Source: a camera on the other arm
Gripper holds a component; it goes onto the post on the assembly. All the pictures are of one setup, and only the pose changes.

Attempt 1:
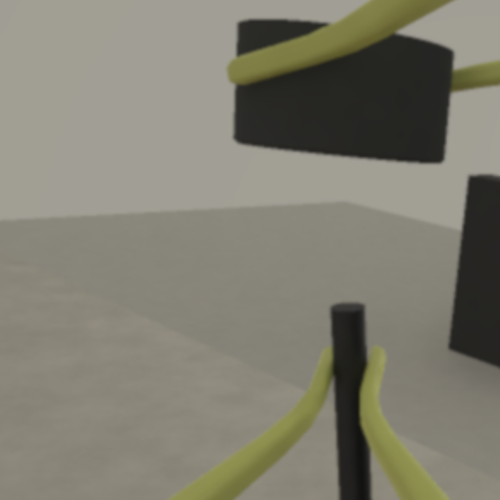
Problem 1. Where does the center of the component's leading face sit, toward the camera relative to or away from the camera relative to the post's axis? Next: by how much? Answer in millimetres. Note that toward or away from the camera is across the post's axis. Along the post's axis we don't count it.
0.0 mm
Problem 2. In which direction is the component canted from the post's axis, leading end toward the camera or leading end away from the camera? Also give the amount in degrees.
Toward, 2°

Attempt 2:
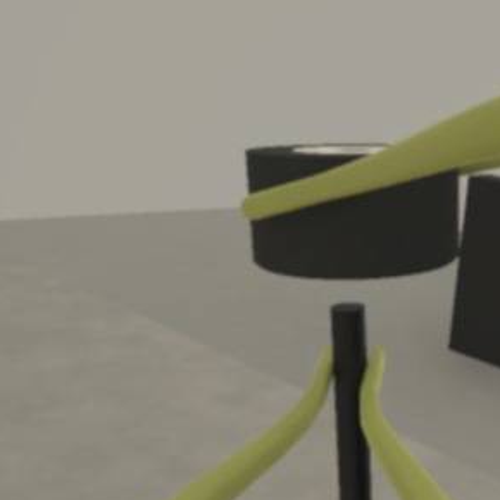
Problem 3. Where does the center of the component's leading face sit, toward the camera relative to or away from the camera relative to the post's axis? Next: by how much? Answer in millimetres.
Toward, 2.6 mm
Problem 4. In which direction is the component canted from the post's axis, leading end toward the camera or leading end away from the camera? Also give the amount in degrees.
0°

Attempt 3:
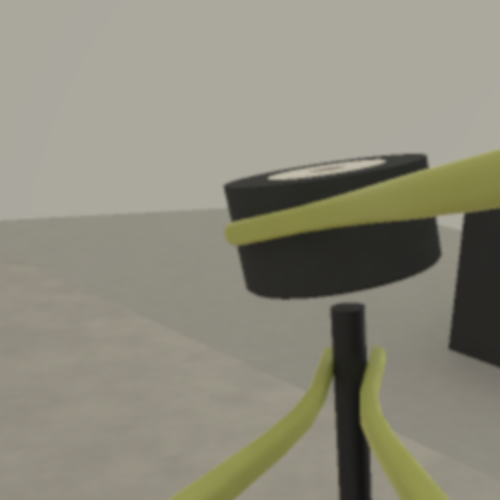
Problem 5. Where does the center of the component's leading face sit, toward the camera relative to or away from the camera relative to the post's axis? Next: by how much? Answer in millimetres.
Away, 3.3 mm

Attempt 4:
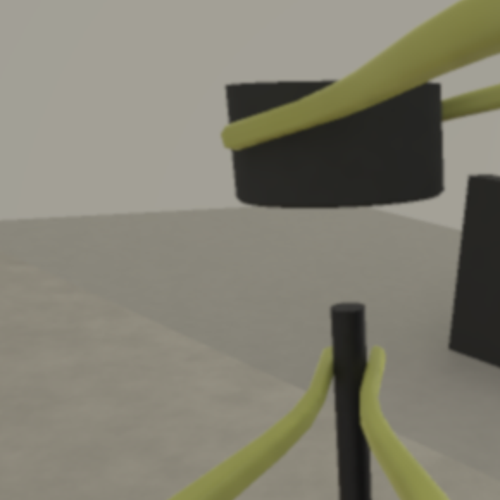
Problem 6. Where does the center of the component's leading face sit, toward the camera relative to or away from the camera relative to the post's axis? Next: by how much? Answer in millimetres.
0.0 mm
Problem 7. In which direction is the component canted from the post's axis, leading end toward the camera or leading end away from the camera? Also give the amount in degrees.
Toward, 1°

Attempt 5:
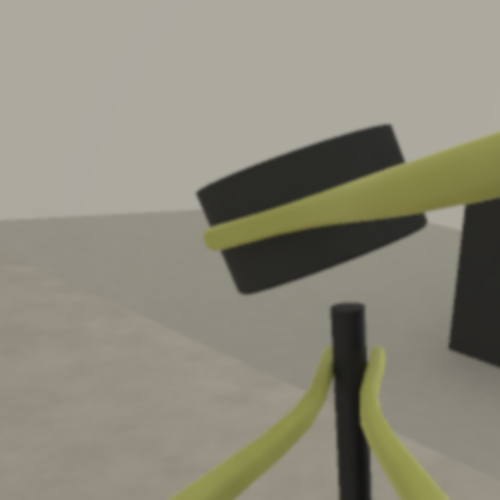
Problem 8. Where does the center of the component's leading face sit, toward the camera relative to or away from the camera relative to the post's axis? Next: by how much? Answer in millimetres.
Away, 1.2 mm
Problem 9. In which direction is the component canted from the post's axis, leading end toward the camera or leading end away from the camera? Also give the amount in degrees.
Toward, 8°

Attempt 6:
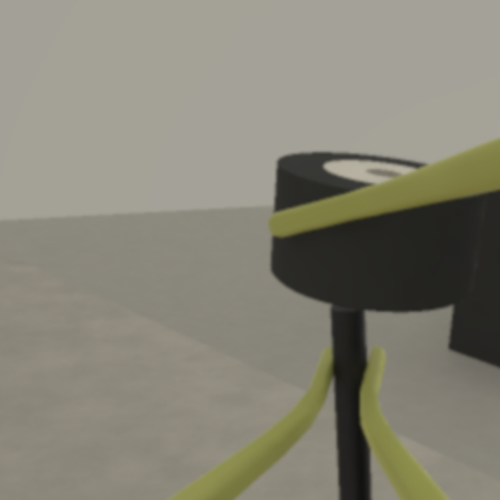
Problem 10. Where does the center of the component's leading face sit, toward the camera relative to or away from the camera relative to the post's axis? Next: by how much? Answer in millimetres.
Toward, 2.7 mm
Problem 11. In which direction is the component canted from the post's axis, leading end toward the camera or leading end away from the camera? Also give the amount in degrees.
Away, 5°
